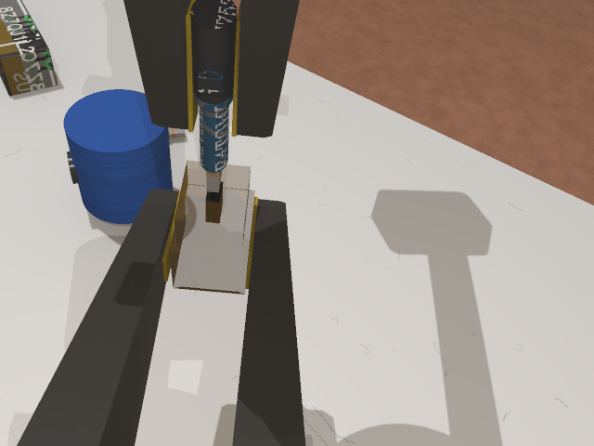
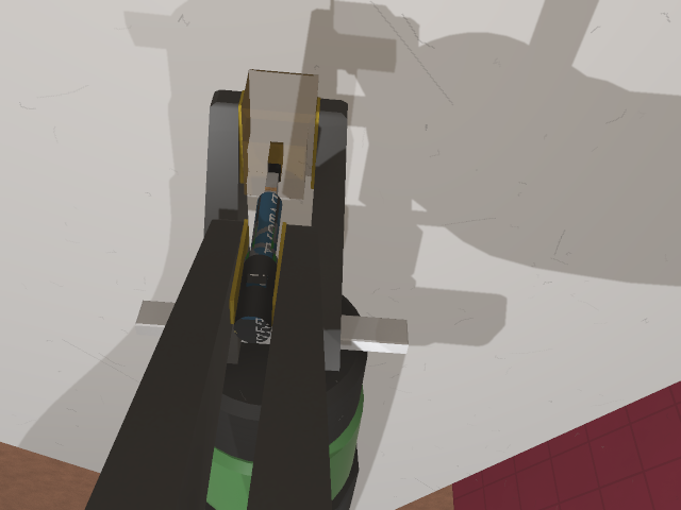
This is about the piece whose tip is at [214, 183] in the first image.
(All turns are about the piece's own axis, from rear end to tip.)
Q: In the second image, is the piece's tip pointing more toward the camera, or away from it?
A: away
